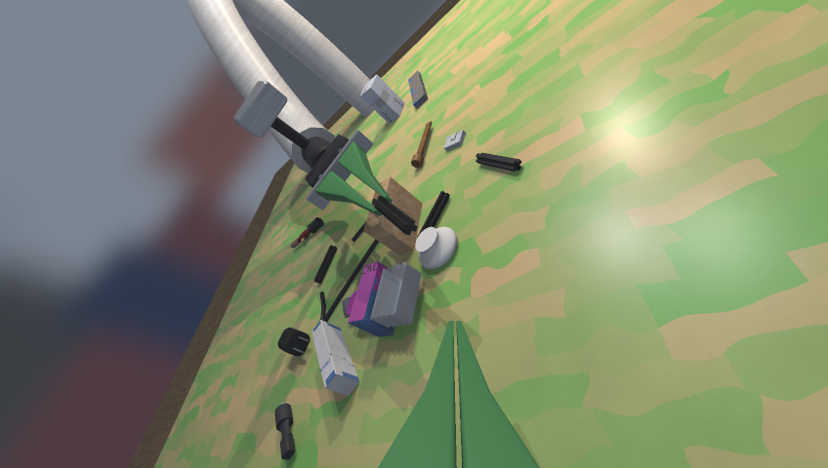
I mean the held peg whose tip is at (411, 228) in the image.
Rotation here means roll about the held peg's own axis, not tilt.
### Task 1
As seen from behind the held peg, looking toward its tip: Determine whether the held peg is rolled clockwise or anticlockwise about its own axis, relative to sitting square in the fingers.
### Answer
Clockwise
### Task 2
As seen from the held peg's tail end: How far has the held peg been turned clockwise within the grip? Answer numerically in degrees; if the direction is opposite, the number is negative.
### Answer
20
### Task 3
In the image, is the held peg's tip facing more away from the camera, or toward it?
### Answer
Toward
